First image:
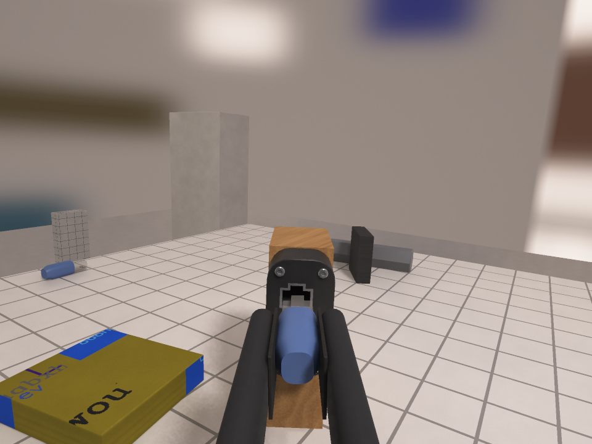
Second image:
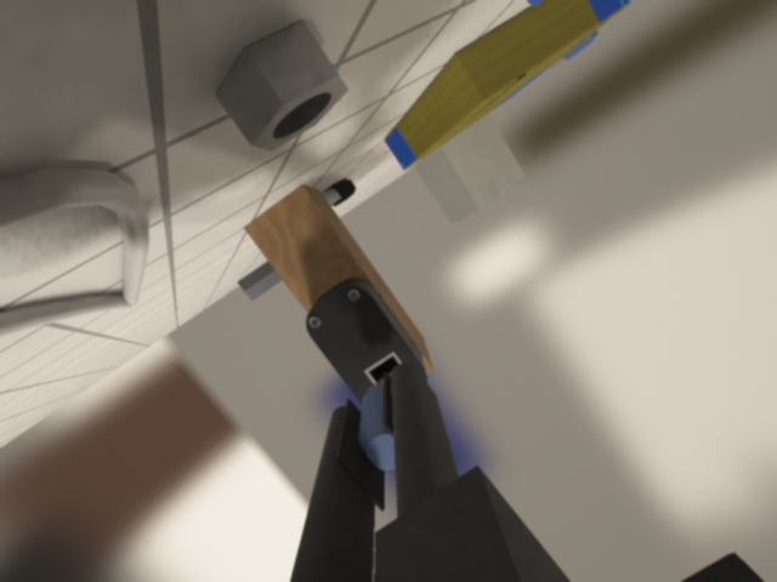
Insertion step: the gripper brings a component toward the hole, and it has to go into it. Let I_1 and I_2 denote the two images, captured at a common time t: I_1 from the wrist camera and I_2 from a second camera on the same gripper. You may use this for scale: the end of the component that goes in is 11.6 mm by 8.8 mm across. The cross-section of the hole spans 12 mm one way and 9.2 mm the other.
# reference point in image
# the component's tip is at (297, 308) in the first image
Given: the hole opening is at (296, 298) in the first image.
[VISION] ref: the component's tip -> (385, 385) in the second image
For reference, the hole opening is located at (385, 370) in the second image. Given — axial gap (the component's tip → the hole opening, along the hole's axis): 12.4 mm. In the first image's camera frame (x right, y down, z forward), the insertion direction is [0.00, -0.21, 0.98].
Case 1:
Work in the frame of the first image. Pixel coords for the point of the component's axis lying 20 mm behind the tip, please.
(297, 331)
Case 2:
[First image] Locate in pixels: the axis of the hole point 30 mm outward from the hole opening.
(295, 330)
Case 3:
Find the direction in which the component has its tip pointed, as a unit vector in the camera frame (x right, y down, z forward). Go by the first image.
[0.00, -0.21, 0.98]
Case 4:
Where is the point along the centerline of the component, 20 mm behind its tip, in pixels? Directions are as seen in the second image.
(385, 411)
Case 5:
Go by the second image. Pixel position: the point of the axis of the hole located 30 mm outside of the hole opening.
(385, 405)
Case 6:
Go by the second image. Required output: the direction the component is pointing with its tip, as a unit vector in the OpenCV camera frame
[0.00, -0.21, 0.98]
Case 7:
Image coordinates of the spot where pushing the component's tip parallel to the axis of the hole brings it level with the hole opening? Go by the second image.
(385, 372)
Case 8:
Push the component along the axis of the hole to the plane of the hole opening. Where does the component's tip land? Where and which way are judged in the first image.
(297, 296)
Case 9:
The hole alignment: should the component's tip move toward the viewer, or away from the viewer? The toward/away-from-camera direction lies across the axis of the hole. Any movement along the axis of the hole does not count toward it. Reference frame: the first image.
away
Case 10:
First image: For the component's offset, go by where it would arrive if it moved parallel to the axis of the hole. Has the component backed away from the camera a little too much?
No
